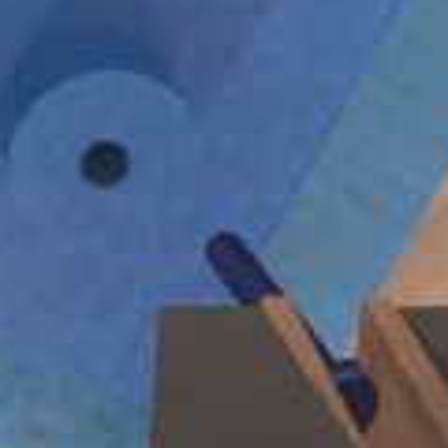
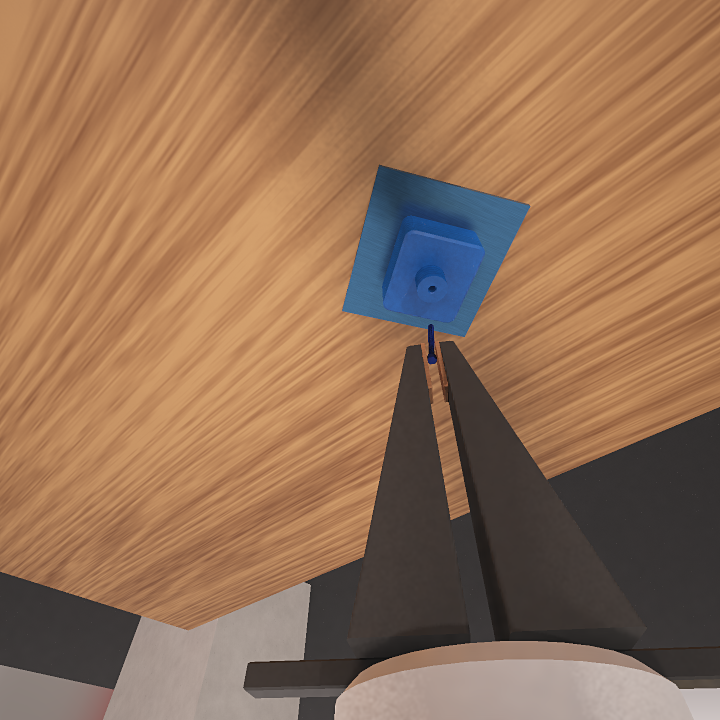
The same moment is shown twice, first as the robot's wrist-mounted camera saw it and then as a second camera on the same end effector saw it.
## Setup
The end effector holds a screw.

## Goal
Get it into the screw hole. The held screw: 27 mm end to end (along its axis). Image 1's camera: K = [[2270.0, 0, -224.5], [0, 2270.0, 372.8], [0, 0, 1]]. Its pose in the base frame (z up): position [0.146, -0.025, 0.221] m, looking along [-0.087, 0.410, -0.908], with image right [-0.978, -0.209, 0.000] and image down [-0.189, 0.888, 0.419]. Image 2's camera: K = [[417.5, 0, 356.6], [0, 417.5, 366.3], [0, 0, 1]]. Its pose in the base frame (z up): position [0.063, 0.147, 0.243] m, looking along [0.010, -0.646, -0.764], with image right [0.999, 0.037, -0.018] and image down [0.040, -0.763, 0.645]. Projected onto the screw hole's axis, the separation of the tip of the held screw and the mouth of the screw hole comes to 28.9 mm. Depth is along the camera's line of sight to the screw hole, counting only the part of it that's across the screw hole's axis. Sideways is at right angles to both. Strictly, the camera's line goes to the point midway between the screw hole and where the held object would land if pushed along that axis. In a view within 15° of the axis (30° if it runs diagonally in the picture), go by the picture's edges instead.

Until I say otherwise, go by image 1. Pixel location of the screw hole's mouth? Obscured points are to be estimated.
(106, 165)
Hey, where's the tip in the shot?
(223, 249)
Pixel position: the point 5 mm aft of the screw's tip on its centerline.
(243, 275)
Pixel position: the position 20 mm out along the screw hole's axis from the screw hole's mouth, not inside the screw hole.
(140, 253)
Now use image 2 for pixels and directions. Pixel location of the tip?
(430, 326)
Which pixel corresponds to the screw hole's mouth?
(432, 289)
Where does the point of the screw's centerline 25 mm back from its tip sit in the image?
(431, 357)
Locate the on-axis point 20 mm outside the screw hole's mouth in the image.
(437, 309)
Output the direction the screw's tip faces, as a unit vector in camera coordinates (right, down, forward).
[0.11, -0.66, 0.75]
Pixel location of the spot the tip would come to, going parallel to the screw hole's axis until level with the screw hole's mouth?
(424, 296)
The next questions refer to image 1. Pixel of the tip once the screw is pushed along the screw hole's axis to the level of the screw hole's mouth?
(162, 122)
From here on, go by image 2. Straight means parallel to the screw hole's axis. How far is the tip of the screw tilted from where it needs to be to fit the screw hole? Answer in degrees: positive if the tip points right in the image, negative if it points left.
+6°
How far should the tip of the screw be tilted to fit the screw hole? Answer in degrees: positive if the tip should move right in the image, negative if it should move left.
-6°
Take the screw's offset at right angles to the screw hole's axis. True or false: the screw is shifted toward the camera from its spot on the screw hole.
False
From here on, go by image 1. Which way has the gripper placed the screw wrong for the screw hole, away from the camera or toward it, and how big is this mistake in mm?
Toward the camera, 1.5 mm.
